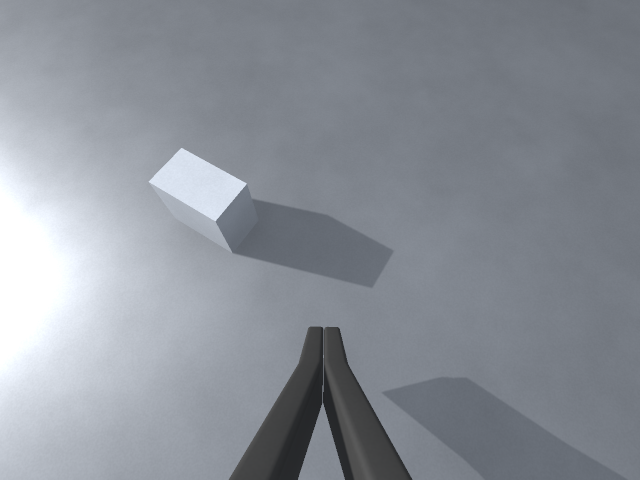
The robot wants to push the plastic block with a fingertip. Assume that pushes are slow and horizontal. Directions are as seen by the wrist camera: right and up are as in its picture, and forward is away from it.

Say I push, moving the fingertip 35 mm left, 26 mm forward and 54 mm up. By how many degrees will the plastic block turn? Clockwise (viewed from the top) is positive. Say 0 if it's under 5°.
-19
